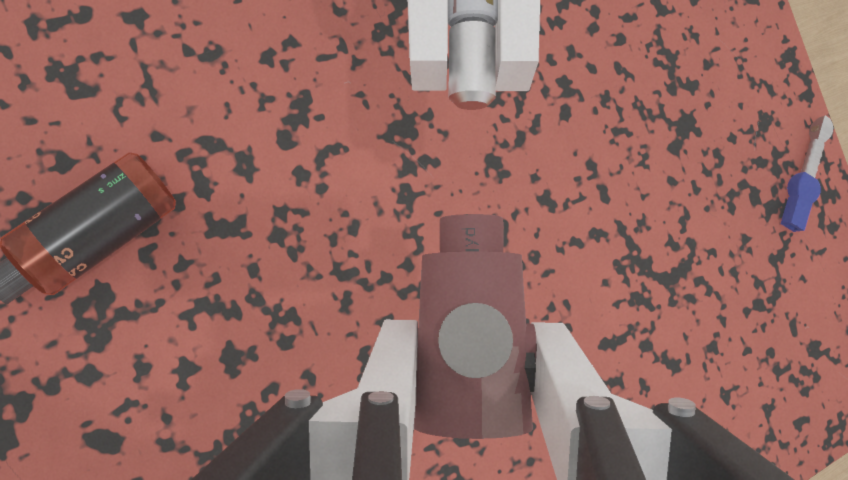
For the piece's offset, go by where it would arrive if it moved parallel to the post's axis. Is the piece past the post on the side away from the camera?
Yes
